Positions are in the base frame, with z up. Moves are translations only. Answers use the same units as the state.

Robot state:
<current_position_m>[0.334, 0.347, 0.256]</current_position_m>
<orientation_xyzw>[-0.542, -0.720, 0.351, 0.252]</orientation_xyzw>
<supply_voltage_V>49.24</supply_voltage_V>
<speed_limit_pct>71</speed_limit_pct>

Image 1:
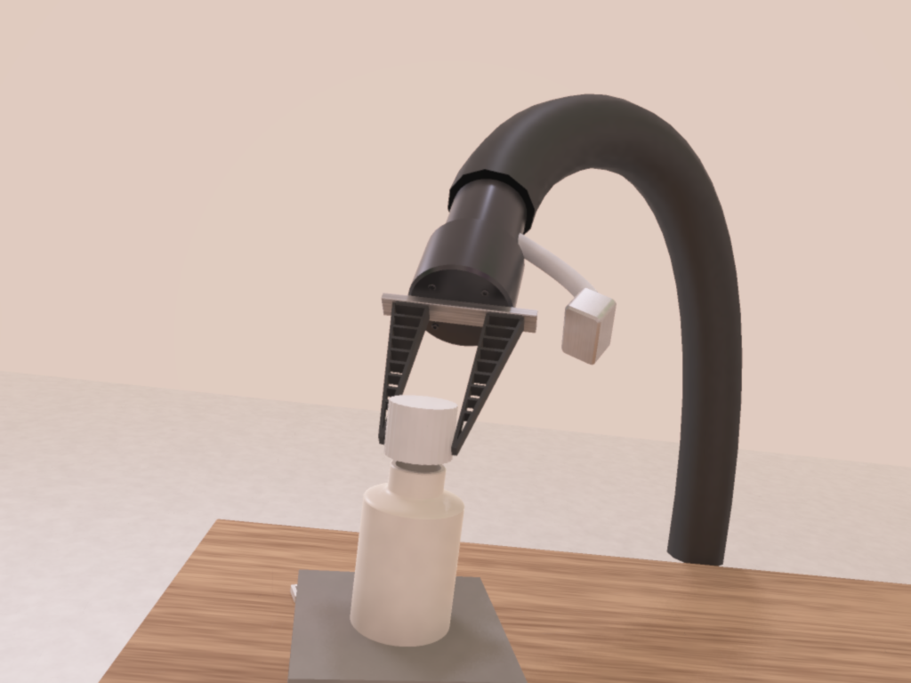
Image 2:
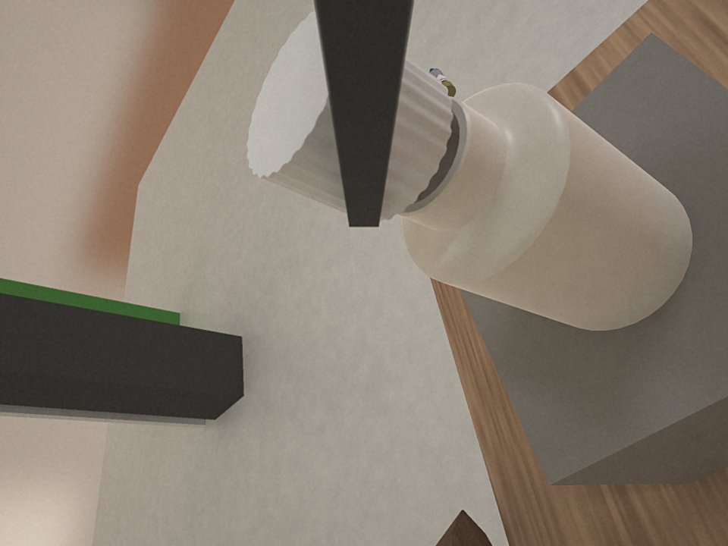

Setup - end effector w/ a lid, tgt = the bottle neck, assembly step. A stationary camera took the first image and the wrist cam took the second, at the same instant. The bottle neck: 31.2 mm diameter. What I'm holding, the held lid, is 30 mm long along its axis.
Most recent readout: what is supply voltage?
49.24 V
